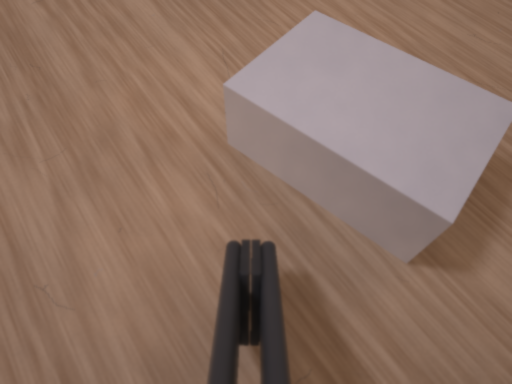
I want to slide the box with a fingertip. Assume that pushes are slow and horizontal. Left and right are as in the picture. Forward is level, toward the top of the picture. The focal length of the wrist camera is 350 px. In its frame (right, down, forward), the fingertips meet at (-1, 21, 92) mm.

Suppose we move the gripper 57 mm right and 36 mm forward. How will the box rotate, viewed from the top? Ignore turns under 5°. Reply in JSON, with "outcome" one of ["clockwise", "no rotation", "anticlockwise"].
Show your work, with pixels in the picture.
The push goes from (250, 273) to (430, 164).
In the picture, it goes mostly right.
The center of mass is at (357, 126). Projected to the push's height, it's at (353, 135).
The push's line passes below the center of mass.
Pushing right, below the center of mass, turns it counterclockwise.
Answer: {"outcome": "anticlockwise"}
